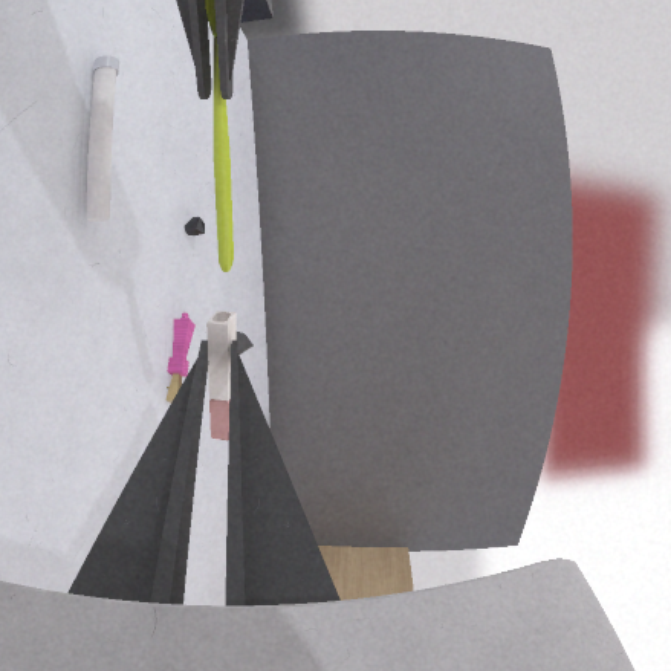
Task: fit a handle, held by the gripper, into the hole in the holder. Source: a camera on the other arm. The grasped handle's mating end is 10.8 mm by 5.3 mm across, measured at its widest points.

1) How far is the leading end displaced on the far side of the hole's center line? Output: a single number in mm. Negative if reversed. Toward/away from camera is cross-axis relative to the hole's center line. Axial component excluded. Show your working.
Leading end at (226, 269), hole at (221, 316)
Gap along the axis ≈ 17.8 mm
Pushed straight in, it lands at (227, 309)
Its miss has a component of 7.8 px farther from the camera
Scale that way ≈ 0.81 px/mm
Offset = 7.8 / 0.81 = 9.6 mm
Answer: 9.6
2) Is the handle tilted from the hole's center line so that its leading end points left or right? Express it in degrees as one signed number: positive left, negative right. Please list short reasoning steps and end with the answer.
Leading end at (226, 269)
50 mm back along its center line: (221, 150)
If it were straight, that would be at (226, 149)
The difference has a component of 4.9 px left
At about 2.57 px/mm, that's 4.9 / 2.57 = 1.9 mm
Its rear end leans asin(1.9 / 50) = 2° that way, so its leading end points right
Answer: -2
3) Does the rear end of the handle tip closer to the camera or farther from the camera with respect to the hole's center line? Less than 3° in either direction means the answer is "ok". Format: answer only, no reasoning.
closer
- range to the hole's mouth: 17.1 cm
